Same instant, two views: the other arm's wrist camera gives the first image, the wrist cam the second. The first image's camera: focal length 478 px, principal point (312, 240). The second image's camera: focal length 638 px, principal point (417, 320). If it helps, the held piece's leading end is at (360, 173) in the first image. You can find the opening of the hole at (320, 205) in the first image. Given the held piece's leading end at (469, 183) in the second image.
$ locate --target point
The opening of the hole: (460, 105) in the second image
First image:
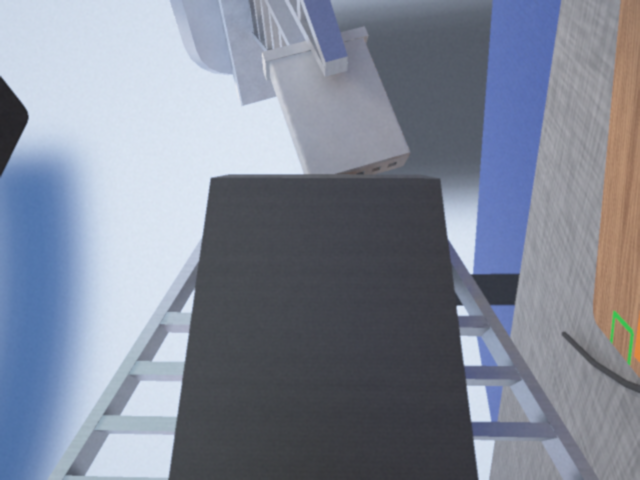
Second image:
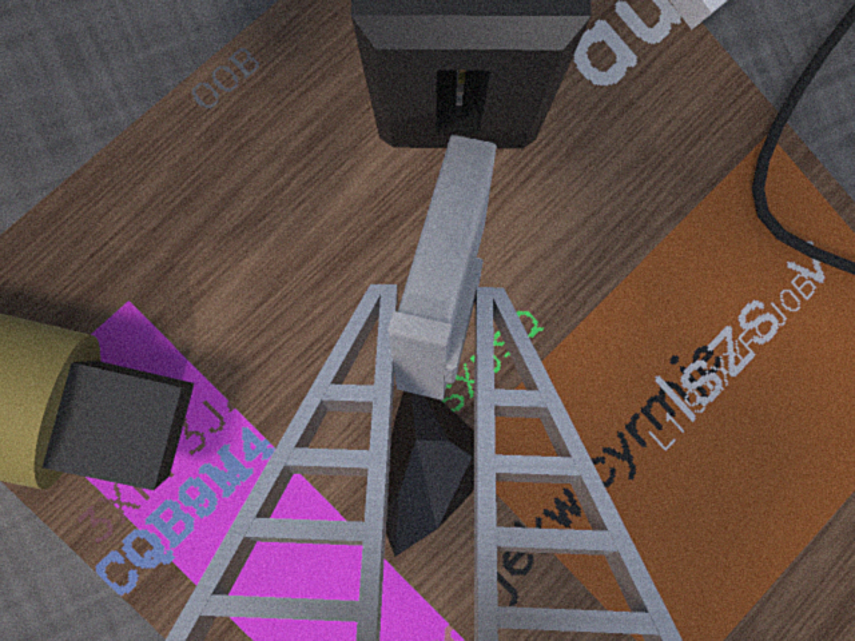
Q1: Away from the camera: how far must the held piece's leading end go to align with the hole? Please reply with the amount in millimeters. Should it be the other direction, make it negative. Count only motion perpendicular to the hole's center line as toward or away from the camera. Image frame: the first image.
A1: -1.8

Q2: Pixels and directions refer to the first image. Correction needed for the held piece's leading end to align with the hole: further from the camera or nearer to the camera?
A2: nearer

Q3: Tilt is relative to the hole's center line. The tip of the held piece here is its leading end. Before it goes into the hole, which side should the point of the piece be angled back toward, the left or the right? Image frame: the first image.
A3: It should be angled back toward the left.

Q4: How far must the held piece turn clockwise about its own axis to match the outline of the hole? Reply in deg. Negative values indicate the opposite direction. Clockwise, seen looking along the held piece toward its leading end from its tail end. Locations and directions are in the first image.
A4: 2

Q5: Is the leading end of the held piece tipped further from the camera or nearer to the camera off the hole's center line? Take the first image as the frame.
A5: further

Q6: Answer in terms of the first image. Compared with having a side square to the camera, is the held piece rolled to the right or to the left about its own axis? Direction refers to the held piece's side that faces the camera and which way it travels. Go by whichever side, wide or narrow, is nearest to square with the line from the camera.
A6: right
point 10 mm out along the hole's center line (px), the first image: (321, 156)
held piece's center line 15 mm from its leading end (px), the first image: (332, 100)
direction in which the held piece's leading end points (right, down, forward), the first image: [0.31, 0.92, -0.23]
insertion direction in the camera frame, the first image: [-0.02, 0.89, -0.46]
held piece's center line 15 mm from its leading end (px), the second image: (441, 284)
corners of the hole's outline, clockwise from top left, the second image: (436, 69), (491, 70), (478, 134), (435, 133)
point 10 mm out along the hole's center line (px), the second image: (459, 188)
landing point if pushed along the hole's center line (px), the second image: (470, 127)
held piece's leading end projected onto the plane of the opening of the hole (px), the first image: (361, 211)
